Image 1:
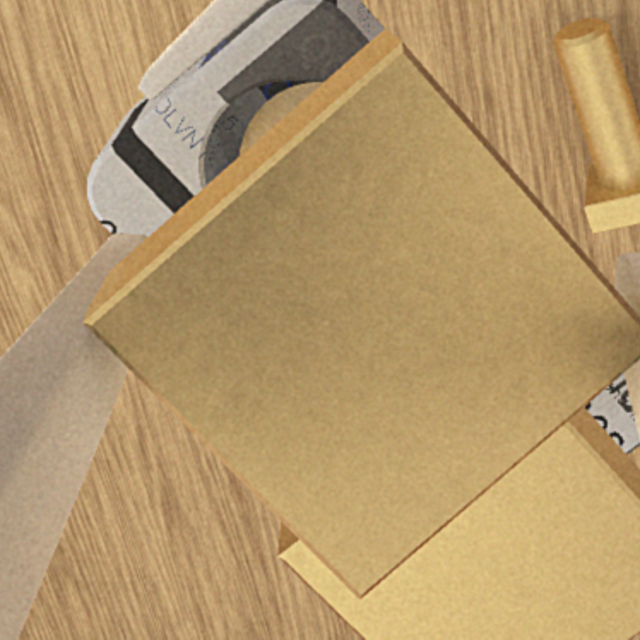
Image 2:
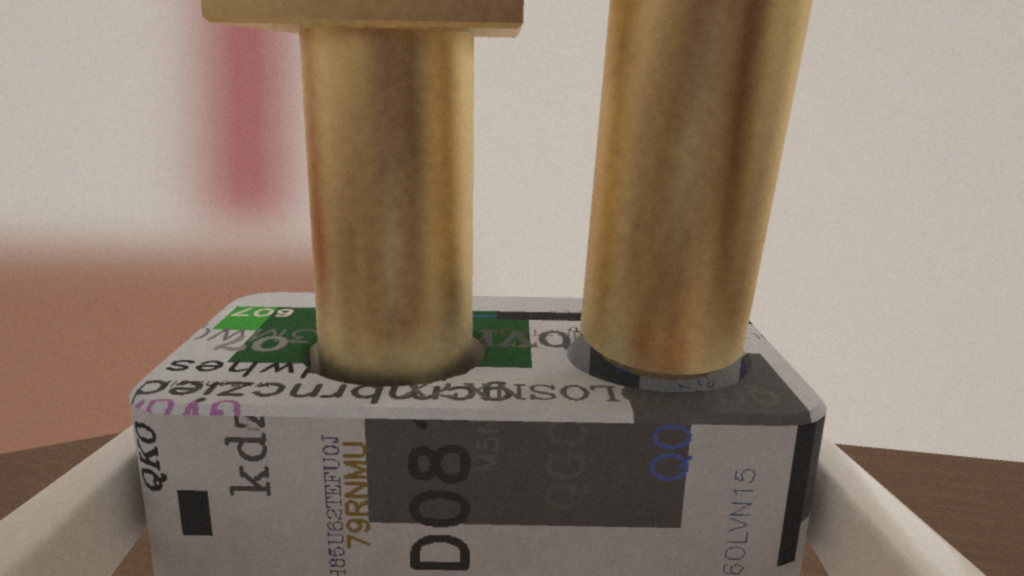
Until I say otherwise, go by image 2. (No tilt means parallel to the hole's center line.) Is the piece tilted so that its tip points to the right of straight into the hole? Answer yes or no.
no
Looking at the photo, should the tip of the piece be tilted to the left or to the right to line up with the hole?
To the right.
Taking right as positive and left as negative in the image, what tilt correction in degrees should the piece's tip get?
3°
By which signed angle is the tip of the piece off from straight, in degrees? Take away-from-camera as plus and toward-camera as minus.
+8°
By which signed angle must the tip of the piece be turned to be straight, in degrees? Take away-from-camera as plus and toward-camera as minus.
-8°
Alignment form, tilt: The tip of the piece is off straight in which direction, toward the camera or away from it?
The tip is off straight by 8° away from the camera.
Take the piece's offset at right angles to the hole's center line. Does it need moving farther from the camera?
Yes.
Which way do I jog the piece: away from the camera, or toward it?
away
